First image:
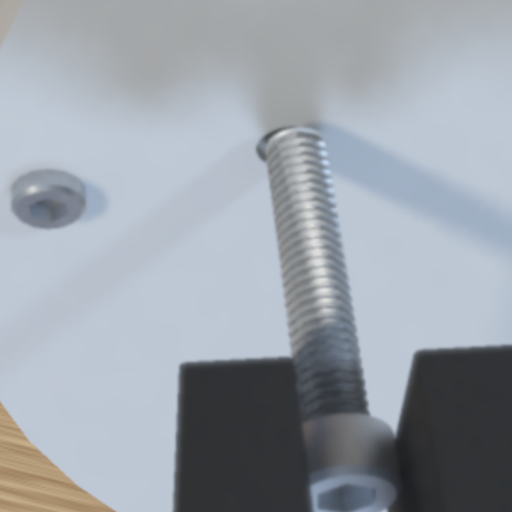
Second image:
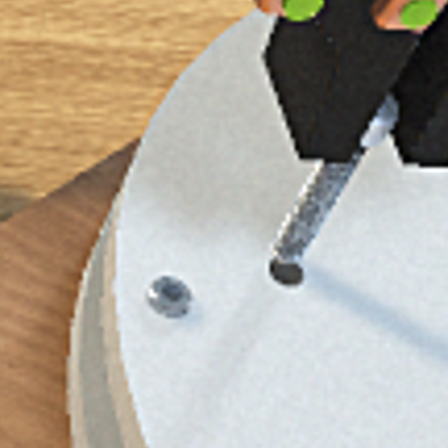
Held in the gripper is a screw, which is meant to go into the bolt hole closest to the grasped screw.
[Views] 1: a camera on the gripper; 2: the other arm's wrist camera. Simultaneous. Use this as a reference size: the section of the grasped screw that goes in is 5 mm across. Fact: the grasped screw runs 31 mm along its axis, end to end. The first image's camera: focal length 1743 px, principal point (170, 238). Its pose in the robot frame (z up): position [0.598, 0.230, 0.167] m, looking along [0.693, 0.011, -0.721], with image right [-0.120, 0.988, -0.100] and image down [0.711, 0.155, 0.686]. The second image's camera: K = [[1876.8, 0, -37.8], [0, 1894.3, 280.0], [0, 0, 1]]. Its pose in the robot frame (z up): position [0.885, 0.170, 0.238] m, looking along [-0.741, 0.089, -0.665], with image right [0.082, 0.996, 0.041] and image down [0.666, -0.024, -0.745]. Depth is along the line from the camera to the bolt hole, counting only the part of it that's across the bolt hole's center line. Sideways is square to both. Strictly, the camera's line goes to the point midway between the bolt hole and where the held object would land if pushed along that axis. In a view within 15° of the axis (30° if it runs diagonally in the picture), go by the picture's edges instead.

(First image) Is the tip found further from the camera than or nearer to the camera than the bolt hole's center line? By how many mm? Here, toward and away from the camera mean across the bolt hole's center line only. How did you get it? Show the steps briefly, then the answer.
The first image: tip at (295, 145), bolt hole at (289, 147)
The second image: tip at (287, 251), bolt hole at (286, 272)
Let g be the gap along the axis, d the offset away from the first image's camera, and s the offset to the right in the first image
s ≈ 0.5 mm
In the first image it looks -0.1 mm out along the axis: 0.8 g + 0.6 d = -0.1
In the second image it looks 2.5 mm out along the axis: 0.69 g - 0.5 d + 0.52 s = 2.5
Solving: g = 1.6 mm, d = -2.3 mm
So: nearer, 2.3 mm

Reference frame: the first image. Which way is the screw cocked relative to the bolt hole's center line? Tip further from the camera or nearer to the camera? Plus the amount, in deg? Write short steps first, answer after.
Tip at (295, 145)
30 mm back along its center line: (344, 487)
If it were straight, that would be at (332, 494)
The difference has a component of 6.2 px nearer to the camera
At about 6.39 px/mm, that's 6.2 / 6.39 = 1.0 mm
Its back end leans asin(1.0 / 30) = 2° that way, so its tip points further from the camera
So: further, 2°

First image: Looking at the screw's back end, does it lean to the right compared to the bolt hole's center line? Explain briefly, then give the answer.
Tip at (295, 145)
30 mm back along its center line: (344, 487)
If it were straight, that would be at (332, 494)
The difference has a component of 12.9 px to the right
At about 14.71 px/mm, that's 12.9 / 14.71 = 0.9 mm
Its back end leans asin(0.9 / 30) = 2° that way, so its tip points to the left
So: yes

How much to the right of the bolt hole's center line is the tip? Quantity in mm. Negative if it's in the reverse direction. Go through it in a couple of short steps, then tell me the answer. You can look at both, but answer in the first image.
Tip at (295, 145), bolt hole at (289, 147)
Gap along the axis ≈ 1.6 mm
Pushed straight in, it lands at (294, 129)
Its miss has a component of 6.1 px to the right
Scale that way ≈ 12.66 px/mm
Offset = 6.1 / 12.66 = 0.5 mm
So: +0.5
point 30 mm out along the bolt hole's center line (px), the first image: (324, 488)
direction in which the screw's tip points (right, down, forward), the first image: [-0.07, -0.80, 0.59]
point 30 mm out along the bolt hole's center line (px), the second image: (366, 134)
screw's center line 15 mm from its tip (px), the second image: (327, 182)
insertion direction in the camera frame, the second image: [-0.22, 0.60, 0.77]
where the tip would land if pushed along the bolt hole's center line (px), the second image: (283, 258)
